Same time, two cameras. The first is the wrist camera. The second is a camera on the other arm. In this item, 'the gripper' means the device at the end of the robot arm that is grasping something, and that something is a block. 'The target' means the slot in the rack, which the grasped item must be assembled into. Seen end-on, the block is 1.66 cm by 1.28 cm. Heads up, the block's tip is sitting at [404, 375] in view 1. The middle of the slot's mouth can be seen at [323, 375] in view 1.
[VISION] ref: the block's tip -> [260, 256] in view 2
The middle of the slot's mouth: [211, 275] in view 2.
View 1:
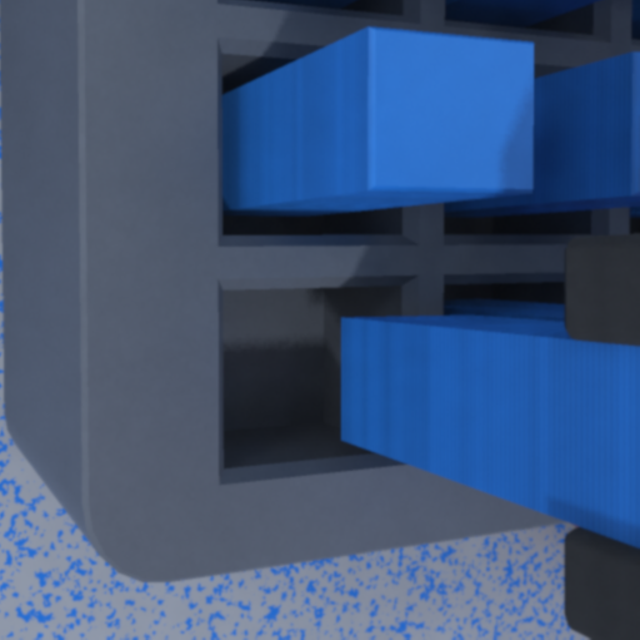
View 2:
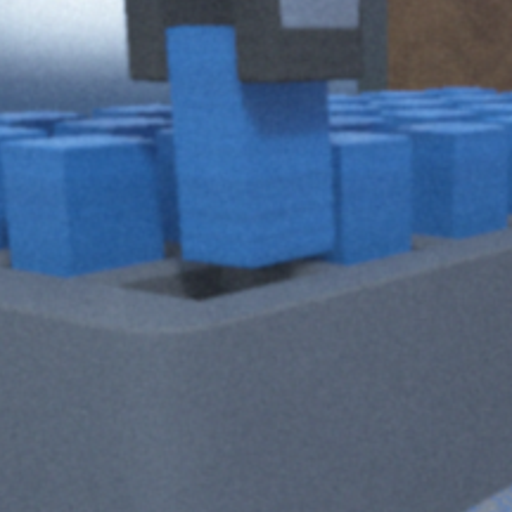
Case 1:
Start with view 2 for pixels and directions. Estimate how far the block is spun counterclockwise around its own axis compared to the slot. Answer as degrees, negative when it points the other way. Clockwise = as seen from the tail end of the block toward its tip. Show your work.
Across its tip, its midline runs from [227, 252] to [294, 260]
Matched to the slot, that would run from [226, 252] to [295, 260]
So it's rolled about 1° clockwise
Final answer: -1
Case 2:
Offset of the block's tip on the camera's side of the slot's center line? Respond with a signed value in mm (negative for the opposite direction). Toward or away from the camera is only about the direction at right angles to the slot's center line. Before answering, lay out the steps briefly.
View 2: tip at [260, 256], slot at [211, 275]
View 1: tip at [404, 375], slot at [323, 375]
Let g be the gap along the axis, d the offset away from view 2's camera, and s the offset to the right in view 2
s ≈ 6.7 mm
In view 2 it looks 2.5 mm out along the axis: 0.98 g + 0.19 d = 2.5
In view 1 it looks -2.3 mm across the axis (down is positive): -0.87 d + 0.5 s = -2.3
Solving: g = 1.3 mm, d = 6.5 mm
Final answer: -6.5
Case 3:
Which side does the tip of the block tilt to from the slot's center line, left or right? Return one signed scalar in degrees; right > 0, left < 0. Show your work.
Tip at [260, 256]
20 mm back along its center line: [252, 110]
If it were straight, that would be at [255, 110]
The difference has a component of 3.0 px left
At about 7.53 px/mm, that's 3.0 / 7.53 = 0.4 mm
Its tail end leans asin(0.4 / 20) = 1° that way, so its tip points right
Final answer: 1
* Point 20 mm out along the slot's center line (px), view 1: [495, 420]
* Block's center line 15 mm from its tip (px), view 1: [540, 401]
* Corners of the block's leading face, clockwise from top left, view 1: [338, 317], [466, 314], [466, 429], [338, 439]
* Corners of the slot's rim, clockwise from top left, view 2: [96, 280], [220, 255], [319, 270], [199, 298]
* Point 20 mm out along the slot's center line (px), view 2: [204, 123]
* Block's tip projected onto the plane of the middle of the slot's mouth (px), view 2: [260, 265]
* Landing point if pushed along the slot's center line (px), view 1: [395, 373]
